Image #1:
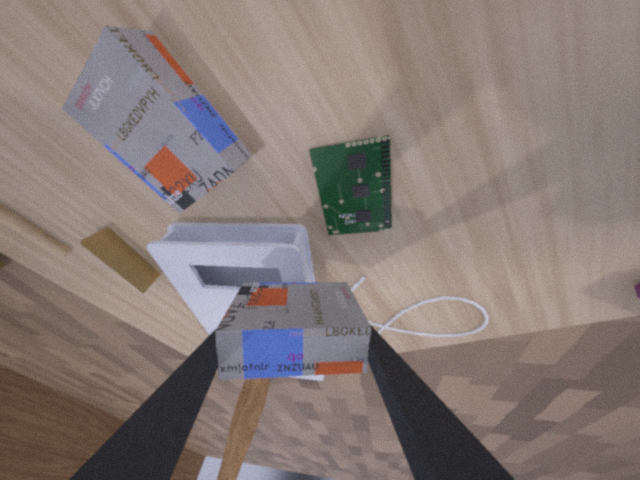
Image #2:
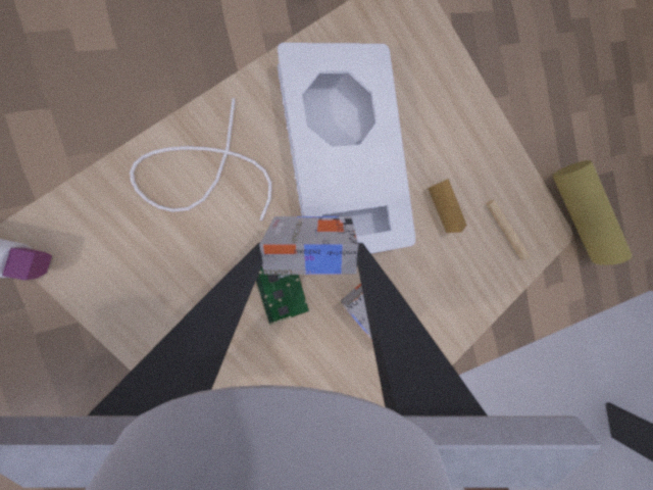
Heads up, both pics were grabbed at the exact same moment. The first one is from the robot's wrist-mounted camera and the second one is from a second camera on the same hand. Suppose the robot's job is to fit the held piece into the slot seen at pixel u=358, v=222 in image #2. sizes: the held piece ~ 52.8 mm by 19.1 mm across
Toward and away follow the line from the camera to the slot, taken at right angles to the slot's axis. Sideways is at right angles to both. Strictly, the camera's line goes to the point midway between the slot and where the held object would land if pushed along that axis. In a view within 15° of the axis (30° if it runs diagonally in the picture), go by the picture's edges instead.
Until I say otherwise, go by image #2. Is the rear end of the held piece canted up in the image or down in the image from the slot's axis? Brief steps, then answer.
Leading end at (313, 228)
30 mm back along its center line: (310, 250)
If it were straight, that would be at (321, 226)
The difference has a component of 23.7 px down in the image
At about 1.7 px/mm, that's 23.7 / 1.7 = 13.9 mm
Its rear end leans asin(13.9 / 30) = 28° that way, so its leading end points up in the image
So: Down
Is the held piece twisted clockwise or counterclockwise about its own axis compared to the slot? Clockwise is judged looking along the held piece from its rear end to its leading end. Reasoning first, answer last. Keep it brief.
Across its leading end, its midline runs from (276, 228) to (350, 228)
Matched to the slot, that would run from (277, 232) to (350, 225)
So it's rolled about 6° clockwise
So: Clockwise
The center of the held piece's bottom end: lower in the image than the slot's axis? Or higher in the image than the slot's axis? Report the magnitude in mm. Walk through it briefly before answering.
Leading end at (313, 228), slot at (358, 222)
Gap along the axis ≈ 11.1 mm
Pushed straight in, it lands at (311, 229)
Its miss has a component of 7.2 px down in the image
Scale that way ≈ 1.3 px/mm
Offset = 7.2 / 1.3 = 5.5 mm
So: 5.5 mm lower
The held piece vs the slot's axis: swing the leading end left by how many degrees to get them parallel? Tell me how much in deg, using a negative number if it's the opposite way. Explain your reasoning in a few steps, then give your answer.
Leading end at (313, 228)
30 mm back along its center line: (310, 250)
If it were straight, that would be at (321, 226)
The difference has a component of 9.4 px left
At about 1.68 px/mm, that's 9.4 / 1.68 = 5.6 mm
Its rear end leans asin(5.6 / 30) = 11° that way, so its leading end points right
So: 11
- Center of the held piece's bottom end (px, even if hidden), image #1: (296, 299)
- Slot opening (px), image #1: (237, 279)
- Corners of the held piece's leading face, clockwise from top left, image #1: (244, 283), (345, 282), (344, 314), (245, 316)
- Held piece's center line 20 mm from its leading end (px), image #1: (295, 320)
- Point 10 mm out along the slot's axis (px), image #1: (230, 292)
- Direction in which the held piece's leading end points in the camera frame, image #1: [-0.10, -0.21, 0.97]
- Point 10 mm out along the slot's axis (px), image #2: (362, 221)
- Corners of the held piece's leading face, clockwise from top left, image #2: (275, 216), (350, 216), (349, 240), (277, 240)
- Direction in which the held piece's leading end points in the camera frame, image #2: [0.00, -0.48, 0.88]
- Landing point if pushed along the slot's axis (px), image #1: (300, 282)
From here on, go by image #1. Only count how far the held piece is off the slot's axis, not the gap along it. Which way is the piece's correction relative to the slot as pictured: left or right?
Left
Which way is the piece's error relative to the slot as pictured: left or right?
Right
